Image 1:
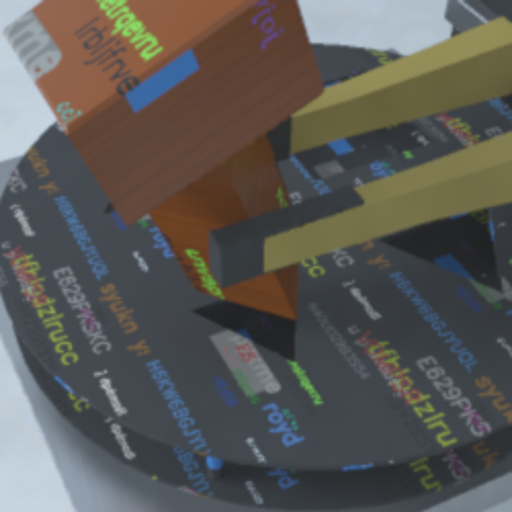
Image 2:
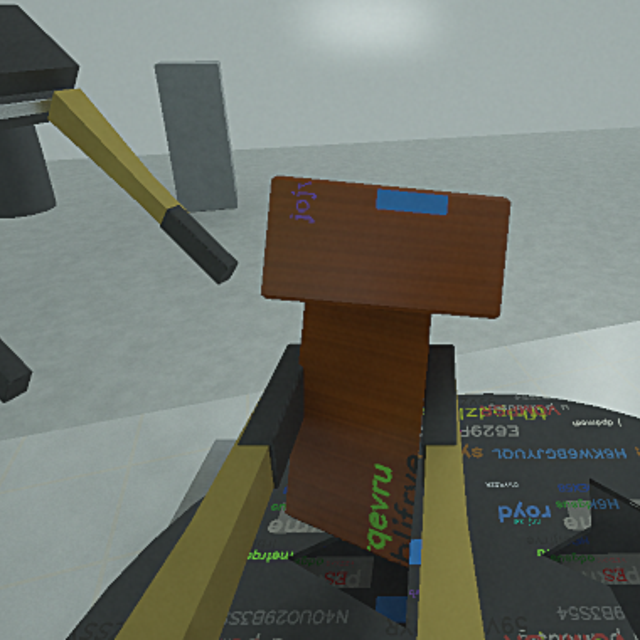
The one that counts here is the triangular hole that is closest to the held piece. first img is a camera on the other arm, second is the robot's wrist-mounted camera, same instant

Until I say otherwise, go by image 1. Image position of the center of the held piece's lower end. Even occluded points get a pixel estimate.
(264, 278)
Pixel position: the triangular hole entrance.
(260, 314)
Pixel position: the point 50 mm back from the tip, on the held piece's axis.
(202, 152)
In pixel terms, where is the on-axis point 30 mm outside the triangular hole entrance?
(263, 240)
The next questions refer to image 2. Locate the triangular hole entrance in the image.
(368, 556)
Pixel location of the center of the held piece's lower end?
(369, 524)
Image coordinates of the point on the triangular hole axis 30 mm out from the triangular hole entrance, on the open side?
(363, 474)
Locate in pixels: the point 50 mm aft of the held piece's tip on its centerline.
(386, 342)
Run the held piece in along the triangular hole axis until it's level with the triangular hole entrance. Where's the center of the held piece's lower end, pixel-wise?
(371, 560)
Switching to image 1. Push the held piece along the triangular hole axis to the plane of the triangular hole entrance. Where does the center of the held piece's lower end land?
(263, 310)
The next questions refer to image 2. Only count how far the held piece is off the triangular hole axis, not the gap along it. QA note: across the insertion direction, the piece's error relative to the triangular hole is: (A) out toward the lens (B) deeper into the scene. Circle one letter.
A
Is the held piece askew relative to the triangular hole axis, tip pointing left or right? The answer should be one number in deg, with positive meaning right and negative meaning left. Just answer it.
-8.6
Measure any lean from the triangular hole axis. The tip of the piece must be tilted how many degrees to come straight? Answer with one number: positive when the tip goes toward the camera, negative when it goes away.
-19.1°
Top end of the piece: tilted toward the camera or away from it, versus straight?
Away
